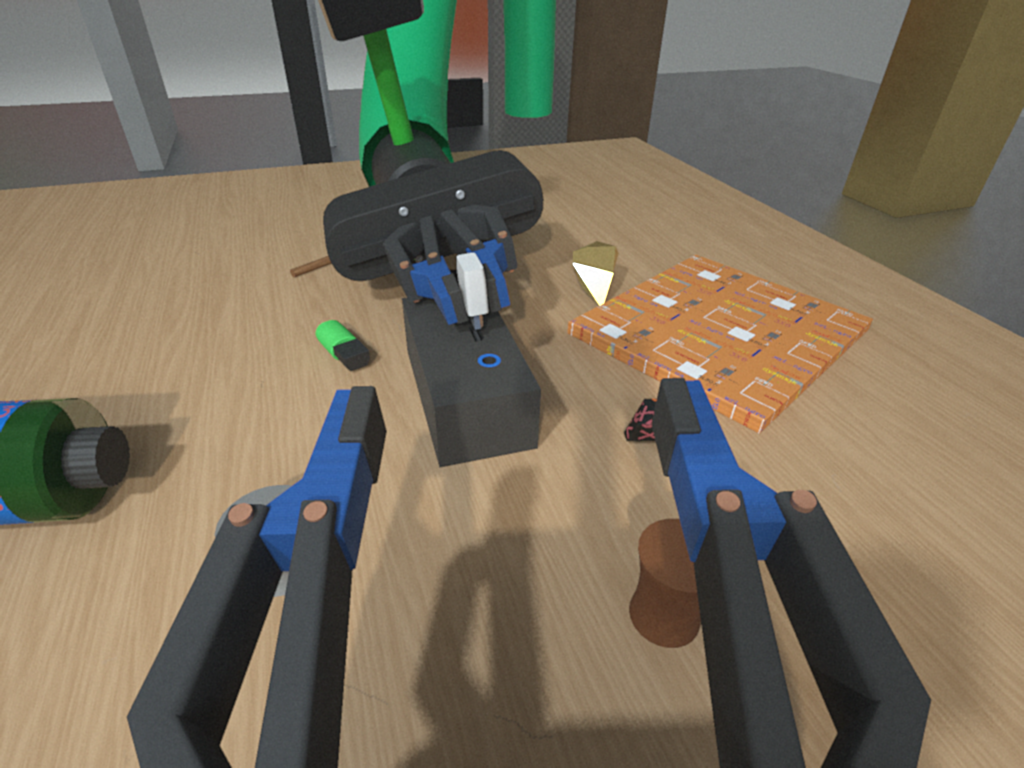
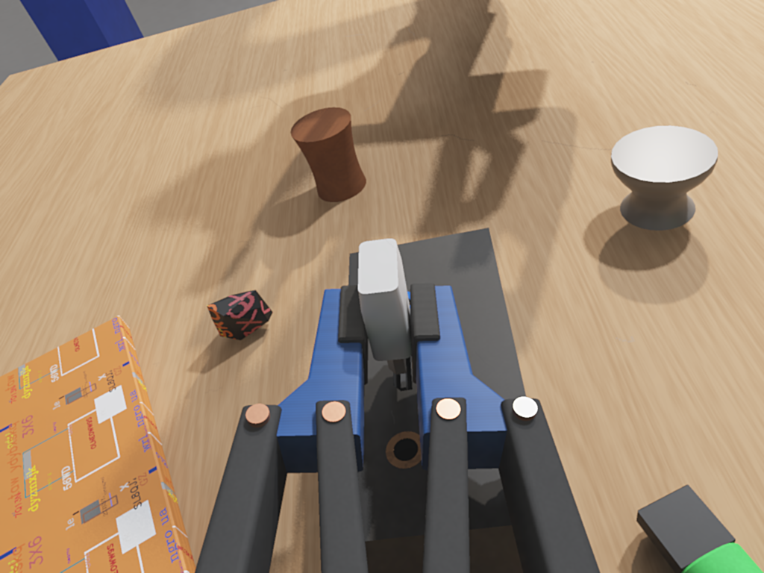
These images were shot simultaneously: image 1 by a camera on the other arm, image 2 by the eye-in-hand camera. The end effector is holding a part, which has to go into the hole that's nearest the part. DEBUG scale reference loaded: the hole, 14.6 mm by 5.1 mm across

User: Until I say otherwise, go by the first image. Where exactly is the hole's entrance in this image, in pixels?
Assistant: (476, 333)
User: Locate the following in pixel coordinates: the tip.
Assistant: (476, 321)
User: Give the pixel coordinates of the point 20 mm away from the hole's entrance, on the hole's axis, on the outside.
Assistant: (475, 297)
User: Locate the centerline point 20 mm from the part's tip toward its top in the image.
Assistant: (472, 285)
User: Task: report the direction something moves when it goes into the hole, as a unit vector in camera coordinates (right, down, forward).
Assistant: [-0.02, 0.80, 0.60]
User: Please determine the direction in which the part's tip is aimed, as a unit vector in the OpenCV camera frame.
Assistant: [0.06, 0.78, 0.62]
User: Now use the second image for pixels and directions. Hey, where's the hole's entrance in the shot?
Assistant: (402, 368)
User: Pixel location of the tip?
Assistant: (397, 353)
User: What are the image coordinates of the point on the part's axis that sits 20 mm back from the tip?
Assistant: (385, 301)
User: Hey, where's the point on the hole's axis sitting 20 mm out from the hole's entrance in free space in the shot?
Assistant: (385, 321)
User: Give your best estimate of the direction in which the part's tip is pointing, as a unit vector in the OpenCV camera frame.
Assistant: [0.15, 0.70, 0.69]
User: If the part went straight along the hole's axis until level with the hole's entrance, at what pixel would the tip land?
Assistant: (402, 368)
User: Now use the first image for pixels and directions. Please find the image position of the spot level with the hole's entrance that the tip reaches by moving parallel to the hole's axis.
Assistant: (476, 333)
